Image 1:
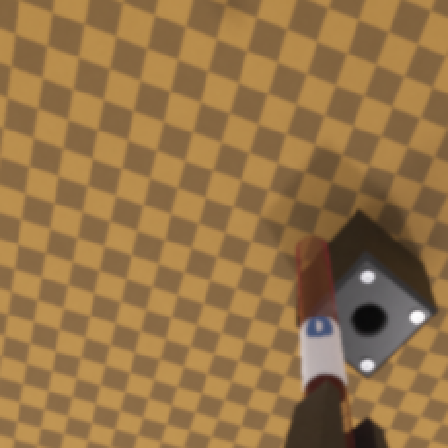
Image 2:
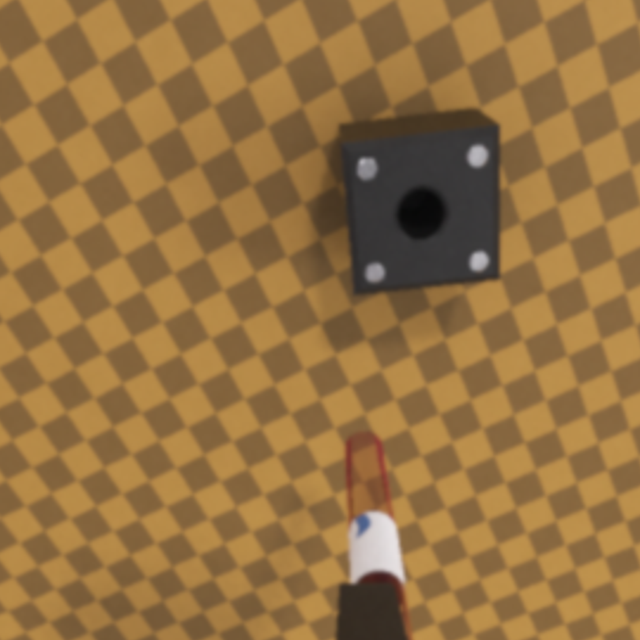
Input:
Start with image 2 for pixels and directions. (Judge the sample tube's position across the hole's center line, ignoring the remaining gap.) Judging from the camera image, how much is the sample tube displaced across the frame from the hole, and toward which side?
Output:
23.2 mm toward the left

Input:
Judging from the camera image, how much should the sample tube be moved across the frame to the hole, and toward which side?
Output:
23.2 mm toward the right

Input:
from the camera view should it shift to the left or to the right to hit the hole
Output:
to the right

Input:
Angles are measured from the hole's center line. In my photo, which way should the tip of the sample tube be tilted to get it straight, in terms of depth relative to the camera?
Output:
Toward the camera

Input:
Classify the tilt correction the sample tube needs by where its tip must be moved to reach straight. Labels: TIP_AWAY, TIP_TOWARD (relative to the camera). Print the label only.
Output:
TIP_TOWARD

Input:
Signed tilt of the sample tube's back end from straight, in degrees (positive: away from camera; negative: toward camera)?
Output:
-3°

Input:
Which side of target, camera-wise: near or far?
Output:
Far.
